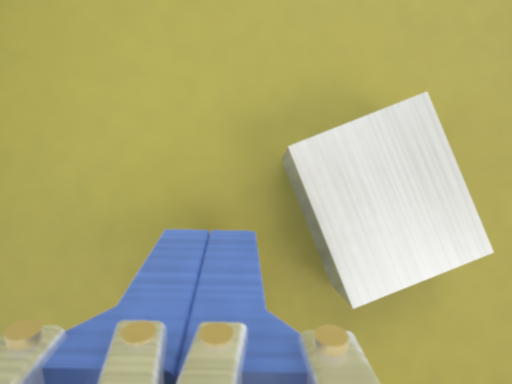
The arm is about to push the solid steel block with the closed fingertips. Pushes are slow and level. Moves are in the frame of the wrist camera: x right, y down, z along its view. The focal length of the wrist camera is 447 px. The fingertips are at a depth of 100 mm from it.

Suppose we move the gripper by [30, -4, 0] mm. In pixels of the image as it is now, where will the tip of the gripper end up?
[345, 252]

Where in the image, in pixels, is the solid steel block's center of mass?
[374, 200]

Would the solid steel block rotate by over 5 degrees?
Yes.
